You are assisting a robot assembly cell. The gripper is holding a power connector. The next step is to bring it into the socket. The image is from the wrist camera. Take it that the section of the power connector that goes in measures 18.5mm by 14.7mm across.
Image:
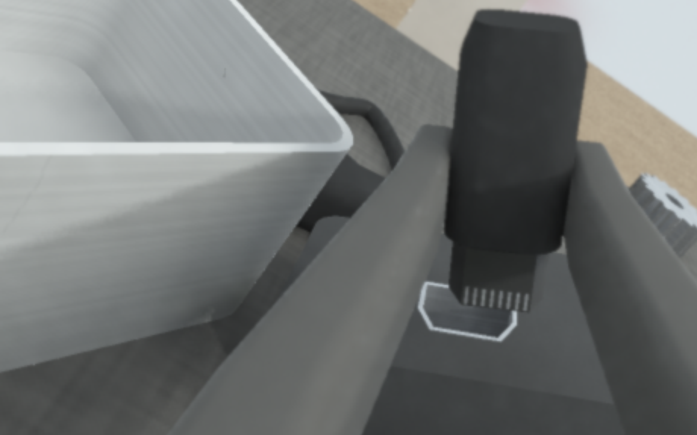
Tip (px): (495, 289)
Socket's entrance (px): (467, 311)
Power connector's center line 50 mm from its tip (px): (525, 38)
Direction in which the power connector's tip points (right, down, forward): [-0.09, 0.95, 0.31]
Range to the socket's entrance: 17.4 cm
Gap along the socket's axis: 12 mm
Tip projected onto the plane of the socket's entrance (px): (485, 341)
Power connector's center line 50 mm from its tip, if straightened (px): (542, 43)
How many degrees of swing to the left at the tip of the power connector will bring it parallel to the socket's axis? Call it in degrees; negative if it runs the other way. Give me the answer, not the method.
4
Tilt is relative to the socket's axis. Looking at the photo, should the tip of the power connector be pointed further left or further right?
It should be pointed further left.
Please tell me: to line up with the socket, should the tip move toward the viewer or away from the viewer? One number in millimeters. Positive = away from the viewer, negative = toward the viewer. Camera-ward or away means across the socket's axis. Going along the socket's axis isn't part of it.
9
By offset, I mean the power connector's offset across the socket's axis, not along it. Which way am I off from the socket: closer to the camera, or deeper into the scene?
Closer to the camera.
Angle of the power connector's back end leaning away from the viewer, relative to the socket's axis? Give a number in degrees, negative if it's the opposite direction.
2
